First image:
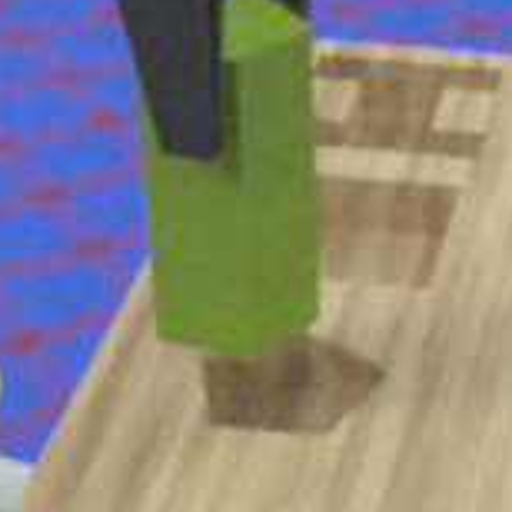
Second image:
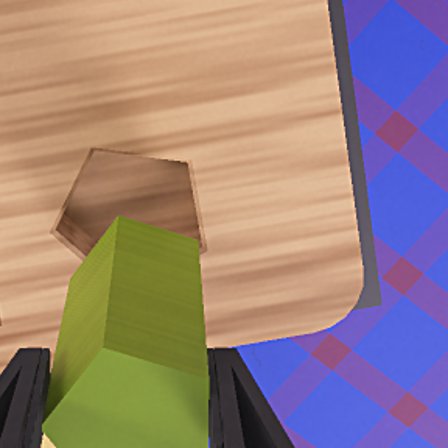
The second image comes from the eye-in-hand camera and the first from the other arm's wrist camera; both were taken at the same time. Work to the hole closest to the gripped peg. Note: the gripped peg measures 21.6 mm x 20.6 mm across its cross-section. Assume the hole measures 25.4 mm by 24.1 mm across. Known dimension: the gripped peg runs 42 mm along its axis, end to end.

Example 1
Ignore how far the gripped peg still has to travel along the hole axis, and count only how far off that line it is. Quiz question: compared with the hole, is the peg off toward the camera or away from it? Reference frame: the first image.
Away from it
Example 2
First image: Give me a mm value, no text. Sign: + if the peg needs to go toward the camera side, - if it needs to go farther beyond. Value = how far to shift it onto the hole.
1.6
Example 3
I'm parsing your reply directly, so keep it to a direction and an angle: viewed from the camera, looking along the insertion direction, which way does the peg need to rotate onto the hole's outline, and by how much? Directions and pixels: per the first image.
counterclockwise 10°
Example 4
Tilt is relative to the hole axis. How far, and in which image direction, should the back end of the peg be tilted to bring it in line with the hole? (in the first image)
2° to the left
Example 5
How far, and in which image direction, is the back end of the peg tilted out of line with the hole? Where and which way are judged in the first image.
2° to the right
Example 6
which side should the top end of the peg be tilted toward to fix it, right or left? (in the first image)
left
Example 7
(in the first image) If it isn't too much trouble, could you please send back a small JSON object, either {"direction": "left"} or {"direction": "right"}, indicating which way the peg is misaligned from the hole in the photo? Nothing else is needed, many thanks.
{"direction": "left"}
